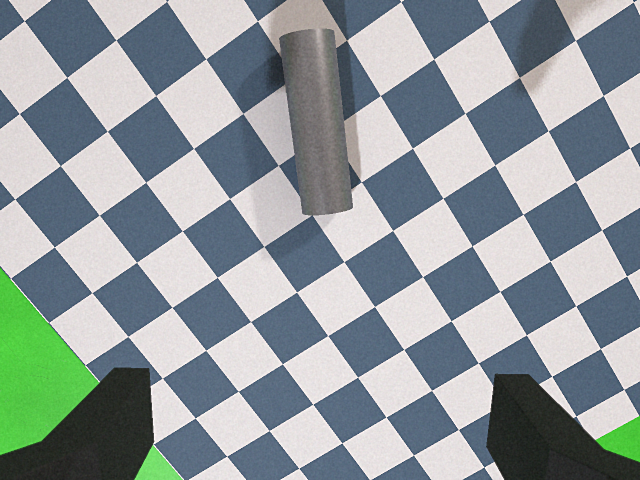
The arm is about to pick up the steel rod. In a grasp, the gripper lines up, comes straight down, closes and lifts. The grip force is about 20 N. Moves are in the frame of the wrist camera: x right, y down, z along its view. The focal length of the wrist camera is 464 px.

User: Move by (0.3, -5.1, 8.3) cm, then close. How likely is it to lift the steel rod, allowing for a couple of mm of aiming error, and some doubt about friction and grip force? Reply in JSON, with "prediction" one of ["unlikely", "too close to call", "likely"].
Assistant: {"prediction": "too close to call"}

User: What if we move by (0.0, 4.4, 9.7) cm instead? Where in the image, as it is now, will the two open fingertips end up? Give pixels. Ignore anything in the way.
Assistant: (225, 424) and (415, 427)

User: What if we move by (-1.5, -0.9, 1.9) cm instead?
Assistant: (124, 354) and (419, 358)
